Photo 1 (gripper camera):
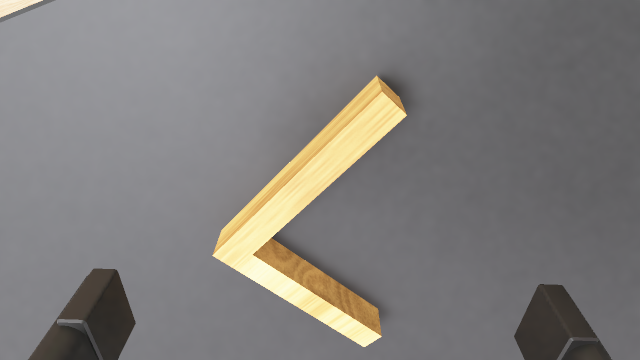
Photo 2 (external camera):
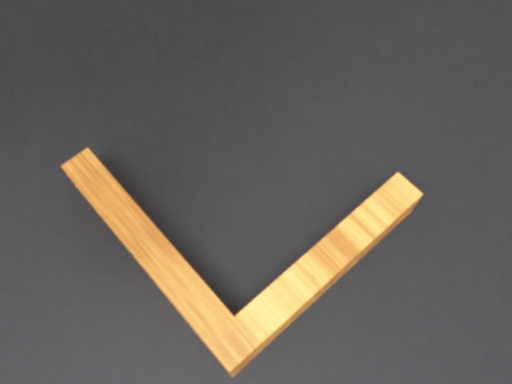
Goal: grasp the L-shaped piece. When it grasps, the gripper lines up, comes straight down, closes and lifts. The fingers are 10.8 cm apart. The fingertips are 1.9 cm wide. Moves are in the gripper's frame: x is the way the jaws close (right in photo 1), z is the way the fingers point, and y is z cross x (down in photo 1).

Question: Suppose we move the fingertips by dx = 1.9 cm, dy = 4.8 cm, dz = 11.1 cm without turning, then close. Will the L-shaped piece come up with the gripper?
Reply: No
